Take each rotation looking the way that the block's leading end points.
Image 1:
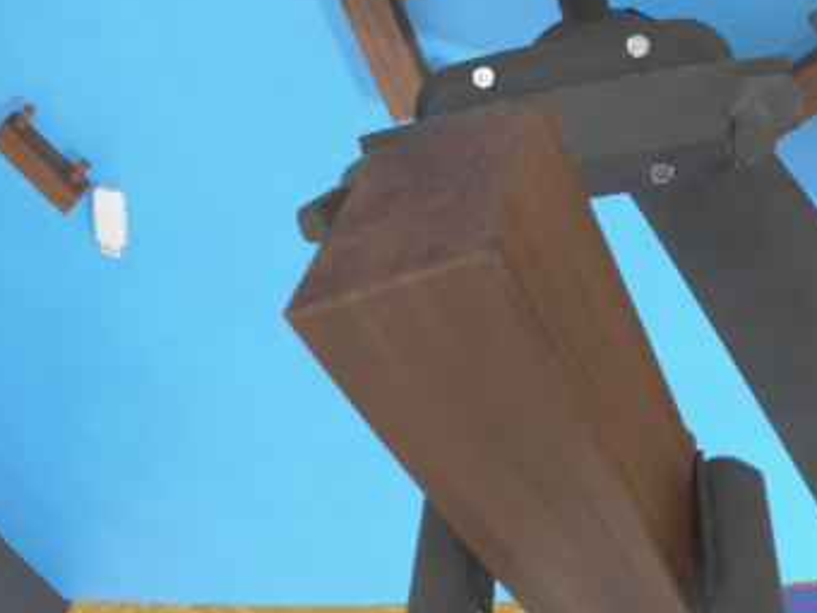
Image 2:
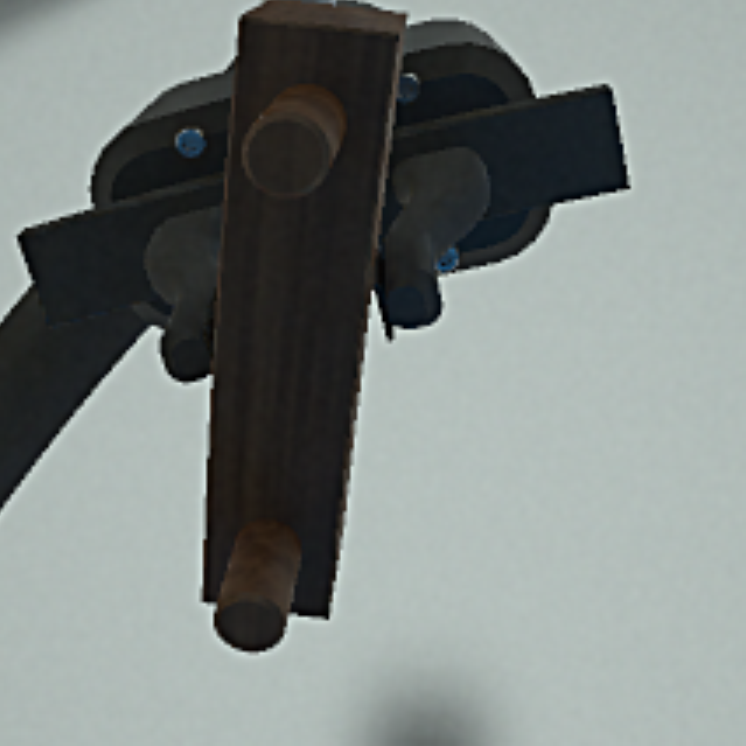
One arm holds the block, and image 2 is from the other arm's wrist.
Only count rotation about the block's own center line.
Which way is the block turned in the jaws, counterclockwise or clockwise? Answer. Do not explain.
counterclockwise

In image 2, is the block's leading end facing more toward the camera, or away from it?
toward
